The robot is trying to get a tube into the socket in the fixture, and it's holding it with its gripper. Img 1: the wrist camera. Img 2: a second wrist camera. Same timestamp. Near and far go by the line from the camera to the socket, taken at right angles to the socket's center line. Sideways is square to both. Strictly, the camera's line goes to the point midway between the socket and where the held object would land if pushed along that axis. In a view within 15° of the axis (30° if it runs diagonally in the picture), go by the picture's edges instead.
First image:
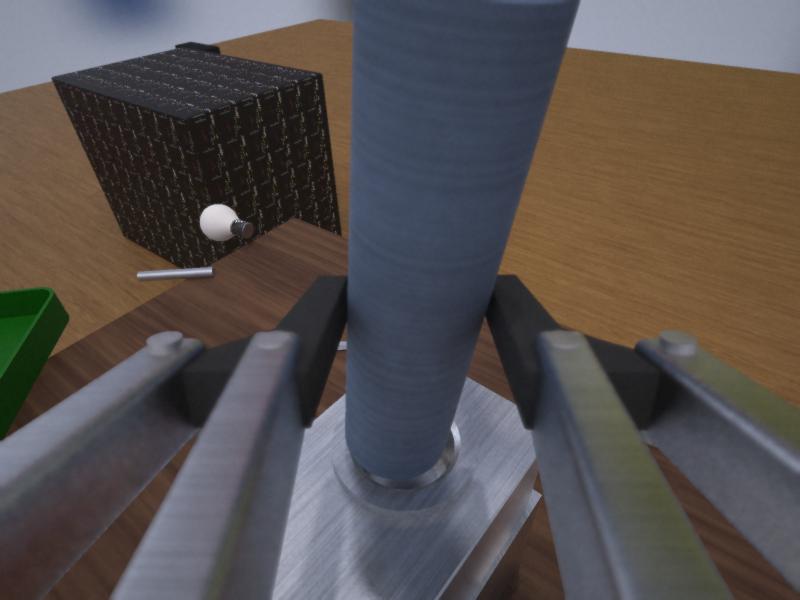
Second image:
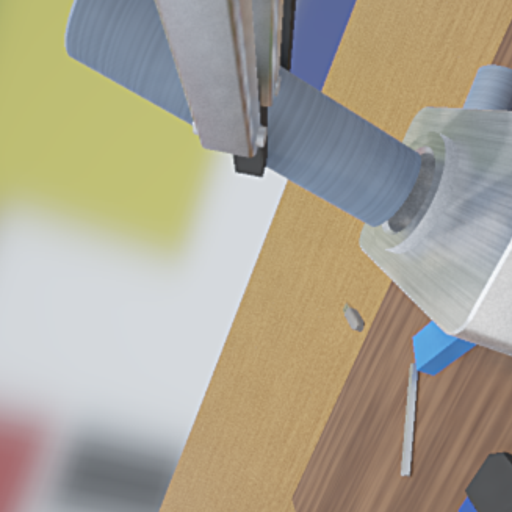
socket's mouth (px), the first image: (404, 439)
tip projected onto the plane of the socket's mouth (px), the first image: (396, 442)
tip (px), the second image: (392, 189)
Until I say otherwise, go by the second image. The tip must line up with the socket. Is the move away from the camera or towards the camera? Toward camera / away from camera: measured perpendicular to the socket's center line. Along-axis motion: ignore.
away
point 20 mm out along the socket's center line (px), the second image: (355, 170)
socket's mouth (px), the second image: (406, 191)
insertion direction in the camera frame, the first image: [0.03, 0.77, 0.64]
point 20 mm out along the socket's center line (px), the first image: (403, 395)
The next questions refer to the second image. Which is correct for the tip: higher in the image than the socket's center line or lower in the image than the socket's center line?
lower
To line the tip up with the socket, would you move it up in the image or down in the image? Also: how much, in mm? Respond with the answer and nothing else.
up, 1.2 mm
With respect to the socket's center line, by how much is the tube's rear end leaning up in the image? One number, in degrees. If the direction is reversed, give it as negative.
8
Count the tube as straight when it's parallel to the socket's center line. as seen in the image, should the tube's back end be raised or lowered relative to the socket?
it should be lowered.
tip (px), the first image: (396, 430)
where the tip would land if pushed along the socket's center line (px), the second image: (407, 195)
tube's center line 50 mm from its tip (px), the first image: (416, 302)
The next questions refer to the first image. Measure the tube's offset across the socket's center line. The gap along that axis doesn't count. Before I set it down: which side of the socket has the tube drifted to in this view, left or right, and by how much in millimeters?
Left, 2.4 millimeters
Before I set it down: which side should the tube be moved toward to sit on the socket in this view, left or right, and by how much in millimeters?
Right, 2.4 millimeters
